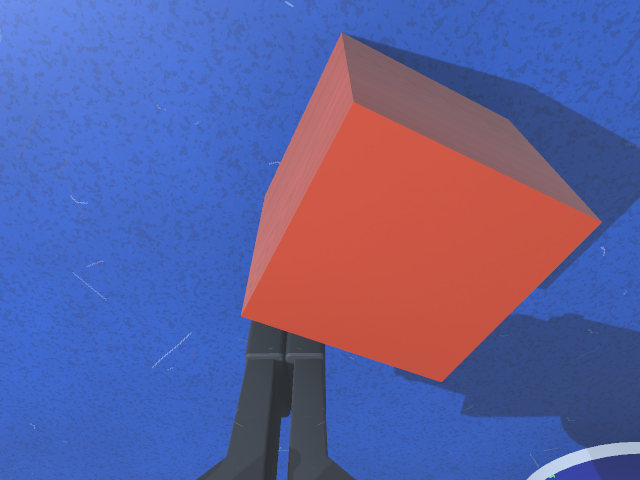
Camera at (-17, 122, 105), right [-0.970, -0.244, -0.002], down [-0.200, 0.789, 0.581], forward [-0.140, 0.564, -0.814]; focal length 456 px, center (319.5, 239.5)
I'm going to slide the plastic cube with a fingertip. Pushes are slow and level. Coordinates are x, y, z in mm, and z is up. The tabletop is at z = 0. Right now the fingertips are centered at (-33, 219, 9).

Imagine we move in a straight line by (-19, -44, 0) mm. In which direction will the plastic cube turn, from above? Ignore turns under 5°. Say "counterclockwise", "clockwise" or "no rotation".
counterclockwise
